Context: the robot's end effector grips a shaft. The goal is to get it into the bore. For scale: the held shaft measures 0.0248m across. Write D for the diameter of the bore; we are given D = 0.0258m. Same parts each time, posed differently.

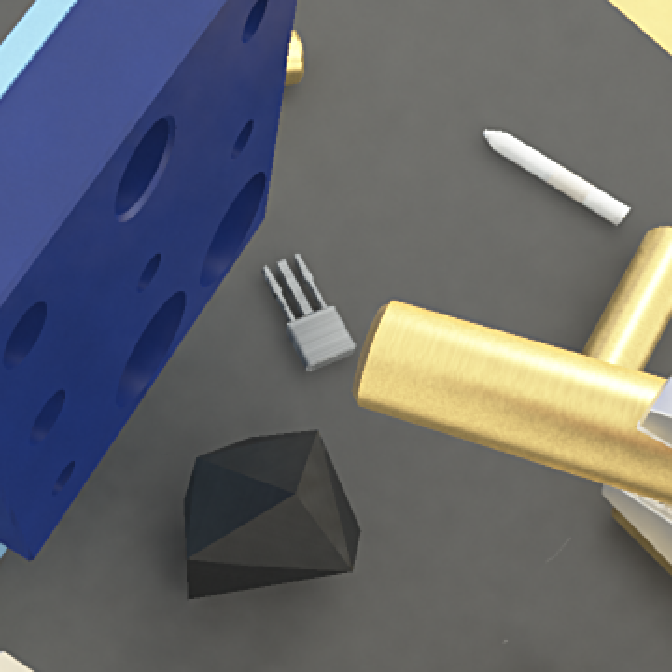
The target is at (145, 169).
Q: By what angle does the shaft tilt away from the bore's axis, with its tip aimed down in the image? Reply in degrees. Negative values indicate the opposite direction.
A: 12
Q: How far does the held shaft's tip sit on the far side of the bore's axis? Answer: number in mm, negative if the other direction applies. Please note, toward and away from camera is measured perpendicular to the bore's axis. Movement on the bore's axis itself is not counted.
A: -13.9

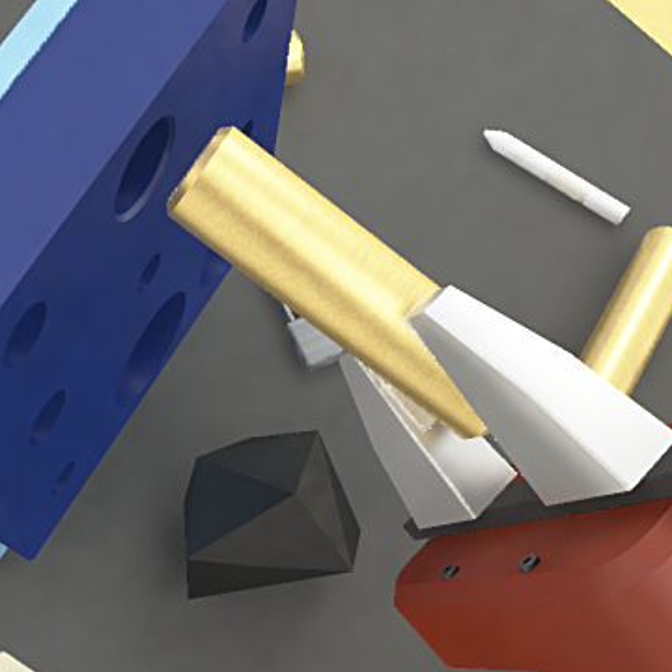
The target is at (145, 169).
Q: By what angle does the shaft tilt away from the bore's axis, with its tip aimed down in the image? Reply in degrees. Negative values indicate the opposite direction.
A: -9
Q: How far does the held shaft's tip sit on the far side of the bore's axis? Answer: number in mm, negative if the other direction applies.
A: -15.7

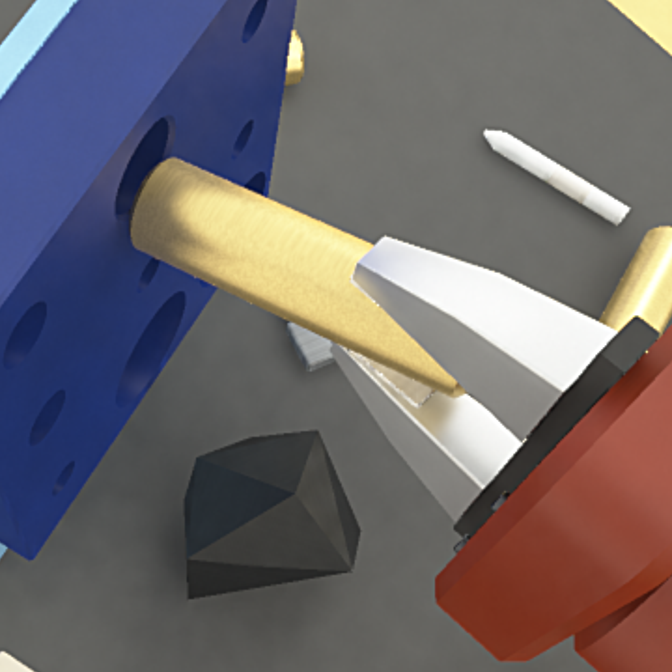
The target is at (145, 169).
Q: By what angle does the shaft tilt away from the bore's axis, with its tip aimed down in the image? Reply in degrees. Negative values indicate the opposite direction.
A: 3
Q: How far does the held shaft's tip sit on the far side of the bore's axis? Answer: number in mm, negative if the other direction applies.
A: 11.5

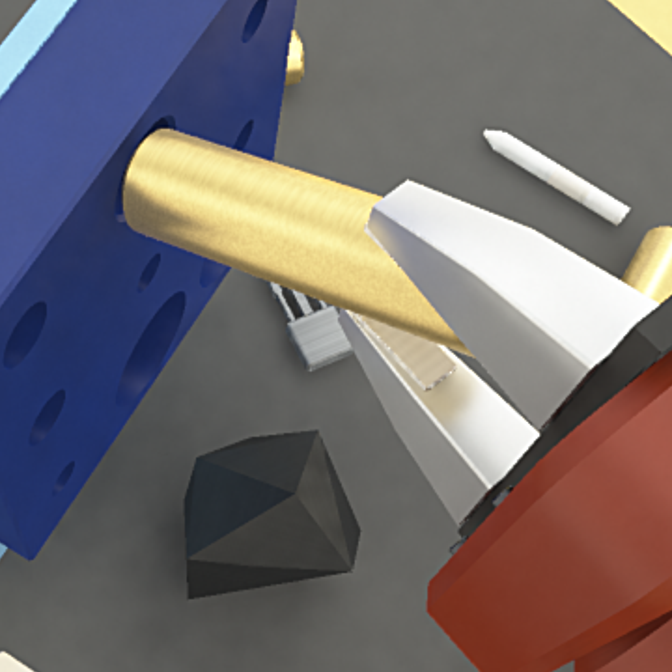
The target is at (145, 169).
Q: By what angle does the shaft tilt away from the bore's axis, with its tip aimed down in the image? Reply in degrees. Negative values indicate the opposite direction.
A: 8
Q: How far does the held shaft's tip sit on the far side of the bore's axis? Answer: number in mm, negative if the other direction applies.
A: -10.9

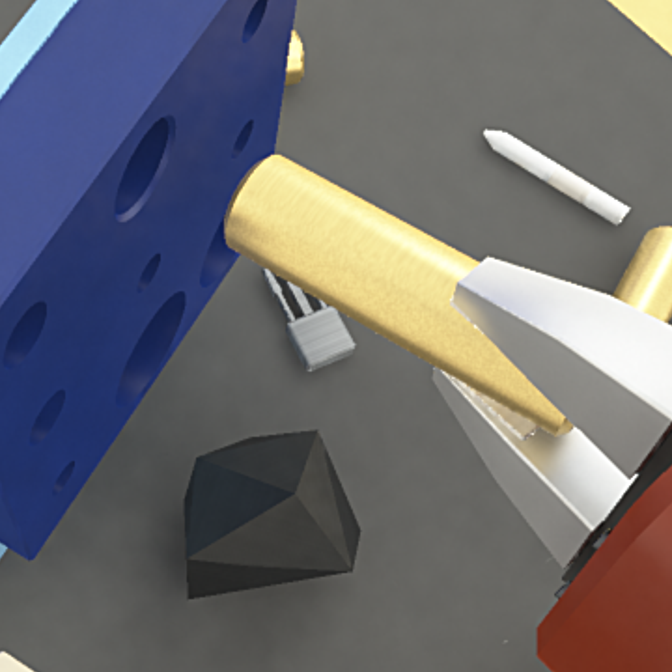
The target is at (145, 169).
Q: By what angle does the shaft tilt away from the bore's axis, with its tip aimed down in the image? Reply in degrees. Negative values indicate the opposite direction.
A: -1
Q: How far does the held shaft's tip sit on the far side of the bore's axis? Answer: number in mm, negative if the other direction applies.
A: 2.5

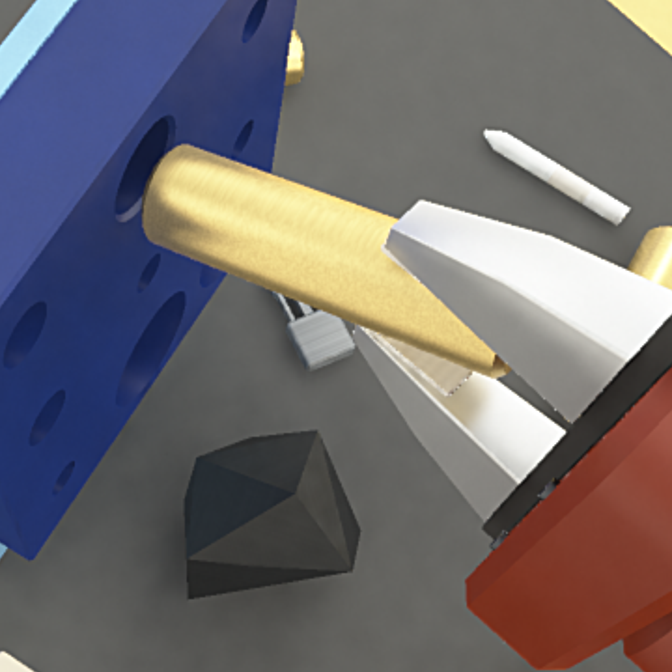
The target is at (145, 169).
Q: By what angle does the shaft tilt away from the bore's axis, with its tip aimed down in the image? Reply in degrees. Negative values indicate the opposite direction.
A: 7
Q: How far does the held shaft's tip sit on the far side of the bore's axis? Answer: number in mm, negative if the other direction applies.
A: -1.3
